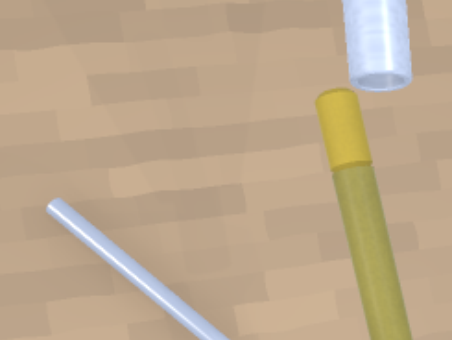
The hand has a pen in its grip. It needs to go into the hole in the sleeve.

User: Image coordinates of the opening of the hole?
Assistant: (381, 82)

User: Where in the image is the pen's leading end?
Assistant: (334, 93)

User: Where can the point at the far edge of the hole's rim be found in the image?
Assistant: (381, 90)

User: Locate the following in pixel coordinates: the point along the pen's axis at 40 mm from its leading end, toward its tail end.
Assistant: (384, 307)

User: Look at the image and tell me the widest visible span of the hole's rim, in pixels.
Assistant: 46 px

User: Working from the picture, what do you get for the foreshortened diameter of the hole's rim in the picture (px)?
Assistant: 15 px

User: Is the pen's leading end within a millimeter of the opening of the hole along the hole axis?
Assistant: no

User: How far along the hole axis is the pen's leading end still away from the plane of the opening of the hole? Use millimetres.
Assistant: 3.3 mm

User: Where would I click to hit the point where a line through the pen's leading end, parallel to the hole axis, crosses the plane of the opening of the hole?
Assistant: (333, 75)

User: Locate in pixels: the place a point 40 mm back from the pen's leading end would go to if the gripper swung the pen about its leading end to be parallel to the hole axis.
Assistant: (355, 312)

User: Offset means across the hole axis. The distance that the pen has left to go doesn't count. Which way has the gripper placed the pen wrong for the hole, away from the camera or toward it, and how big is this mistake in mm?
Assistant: Toward the camera, 5.4 mm.

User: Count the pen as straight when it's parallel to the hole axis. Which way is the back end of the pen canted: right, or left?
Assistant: It's canted right.

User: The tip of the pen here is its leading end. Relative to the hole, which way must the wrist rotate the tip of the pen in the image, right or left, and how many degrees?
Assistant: Right, 8 degrees

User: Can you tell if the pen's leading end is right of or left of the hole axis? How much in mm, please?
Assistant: left, 8.9 mm

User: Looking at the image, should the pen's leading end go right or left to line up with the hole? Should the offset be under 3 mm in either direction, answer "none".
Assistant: right
